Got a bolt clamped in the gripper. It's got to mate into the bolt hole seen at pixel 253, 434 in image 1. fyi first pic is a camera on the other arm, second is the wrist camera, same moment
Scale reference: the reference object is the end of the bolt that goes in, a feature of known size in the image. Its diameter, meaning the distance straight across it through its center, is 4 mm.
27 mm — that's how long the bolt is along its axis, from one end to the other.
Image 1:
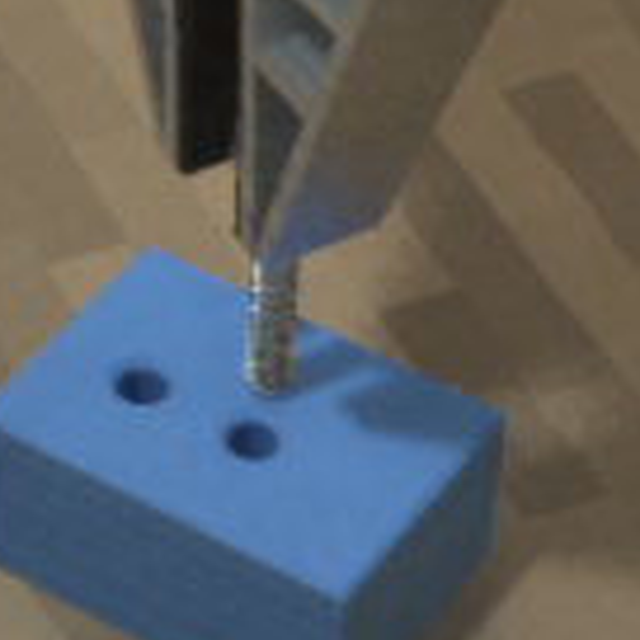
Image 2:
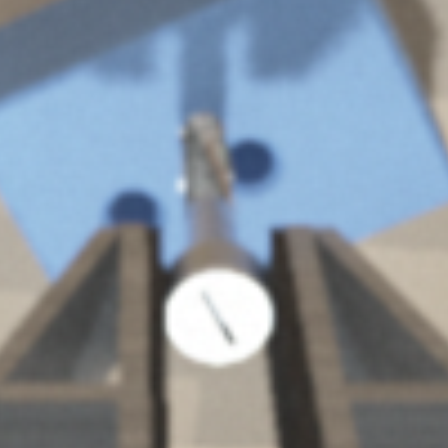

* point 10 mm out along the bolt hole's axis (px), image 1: (258, 347)
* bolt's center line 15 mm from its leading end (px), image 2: (210, 225)
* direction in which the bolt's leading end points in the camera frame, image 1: [-0.02, 0.72, 0.70]
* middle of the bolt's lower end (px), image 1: (268, 377)
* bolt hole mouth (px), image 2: (249, 166)
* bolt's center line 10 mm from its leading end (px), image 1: (273, 289)
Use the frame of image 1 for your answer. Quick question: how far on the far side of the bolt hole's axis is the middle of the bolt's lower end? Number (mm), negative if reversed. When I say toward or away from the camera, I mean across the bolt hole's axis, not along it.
5.5
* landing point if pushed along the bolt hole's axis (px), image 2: (202, 126)
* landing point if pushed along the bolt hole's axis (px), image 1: (267, 388)
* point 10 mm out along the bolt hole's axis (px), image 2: (257, 227)
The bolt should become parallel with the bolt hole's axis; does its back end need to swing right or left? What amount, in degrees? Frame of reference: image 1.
0 degrees
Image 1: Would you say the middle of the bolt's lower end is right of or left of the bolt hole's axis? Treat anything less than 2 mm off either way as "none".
none
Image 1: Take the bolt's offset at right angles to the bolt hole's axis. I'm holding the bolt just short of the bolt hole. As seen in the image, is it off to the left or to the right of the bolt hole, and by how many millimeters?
To the right, 0.9 mm
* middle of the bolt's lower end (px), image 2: (203, 133)
